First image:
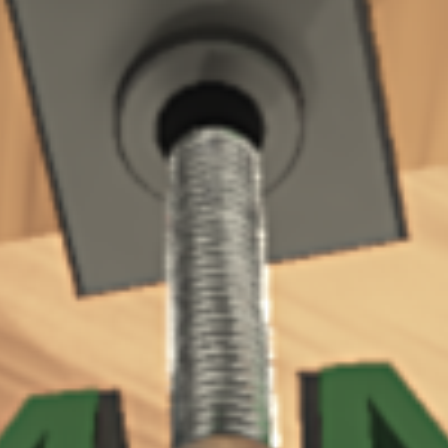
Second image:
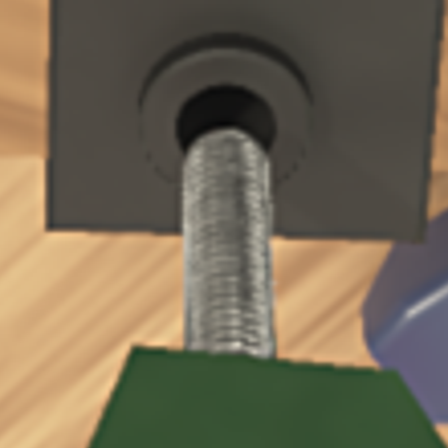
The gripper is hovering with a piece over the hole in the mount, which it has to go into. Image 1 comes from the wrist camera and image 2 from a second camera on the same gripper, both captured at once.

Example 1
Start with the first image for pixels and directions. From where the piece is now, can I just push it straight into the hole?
Yes. It's lined up and straight, so slide it straight in.
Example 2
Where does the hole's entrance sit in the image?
(210, 130)
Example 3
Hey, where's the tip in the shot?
(213, 166)
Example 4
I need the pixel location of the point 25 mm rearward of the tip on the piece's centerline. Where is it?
(221, 393)
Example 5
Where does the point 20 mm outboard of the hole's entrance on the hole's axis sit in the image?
(218, 298)
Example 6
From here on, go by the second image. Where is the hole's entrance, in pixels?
(225, 128)
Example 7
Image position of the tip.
(226, 164)
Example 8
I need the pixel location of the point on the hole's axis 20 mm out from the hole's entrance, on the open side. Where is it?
(228, 290)
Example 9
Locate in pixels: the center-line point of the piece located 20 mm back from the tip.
(229, 332)
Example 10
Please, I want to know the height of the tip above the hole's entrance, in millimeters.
4.6 mm
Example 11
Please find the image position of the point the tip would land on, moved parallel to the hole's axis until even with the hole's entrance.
(225, 129)
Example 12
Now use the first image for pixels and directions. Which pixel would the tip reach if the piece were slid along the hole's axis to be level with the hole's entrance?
(211, 130)
